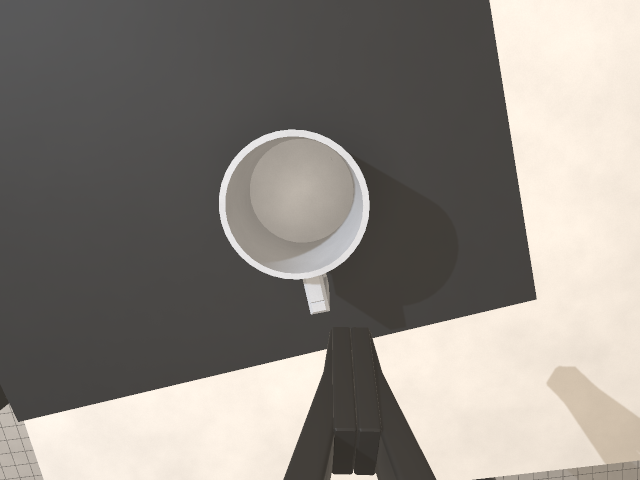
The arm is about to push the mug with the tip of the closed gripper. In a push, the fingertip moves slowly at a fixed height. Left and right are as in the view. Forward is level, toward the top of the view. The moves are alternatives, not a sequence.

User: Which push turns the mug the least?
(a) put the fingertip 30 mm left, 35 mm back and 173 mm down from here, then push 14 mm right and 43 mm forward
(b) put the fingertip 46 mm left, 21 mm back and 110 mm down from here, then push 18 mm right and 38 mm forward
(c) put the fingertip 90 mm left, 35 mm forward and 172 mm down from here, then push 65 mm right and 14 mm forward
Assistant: (b)
